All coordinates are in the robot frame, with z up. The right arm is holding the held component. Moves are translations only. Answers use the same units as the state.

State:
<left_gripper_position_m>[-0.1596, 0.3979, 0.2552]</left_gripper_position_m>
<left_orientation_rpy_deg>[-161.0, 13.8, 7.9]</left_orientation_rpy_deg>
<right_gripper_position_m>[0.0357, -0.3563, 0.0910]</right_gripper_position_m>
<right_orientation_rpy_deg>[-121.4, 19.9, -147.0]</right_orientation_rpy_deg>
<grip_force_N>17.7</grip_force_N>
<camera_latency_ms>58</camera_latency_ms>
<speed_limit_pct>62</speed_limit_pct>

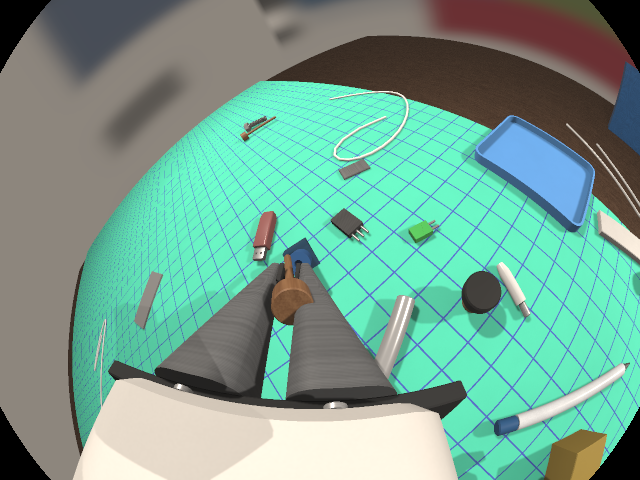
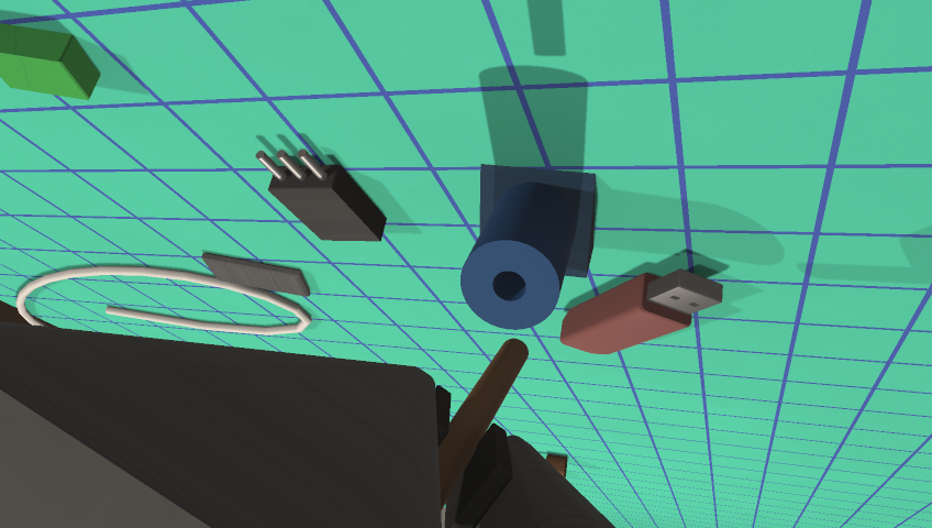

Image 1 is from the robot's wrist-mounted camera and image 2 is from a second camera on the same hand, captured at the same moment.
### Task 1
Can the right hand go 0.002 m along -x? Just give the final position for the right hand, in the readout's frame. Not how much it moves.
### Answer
[0.0337, -0.3563, 0.0910]
